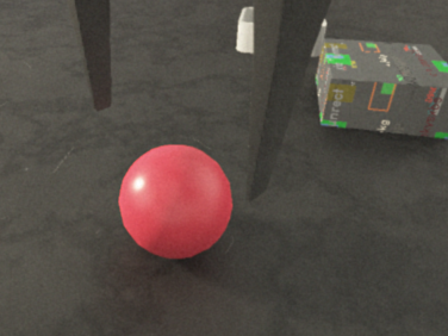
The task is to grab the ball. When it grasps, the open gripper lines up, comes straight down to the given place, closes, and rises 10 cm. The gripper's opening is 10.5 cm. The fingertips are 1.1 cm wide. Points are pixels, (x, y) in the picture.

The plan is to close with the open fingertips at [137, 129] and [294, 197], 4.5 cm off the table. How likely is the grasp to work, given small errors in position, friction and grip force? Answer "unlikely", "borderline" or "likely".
unlikely
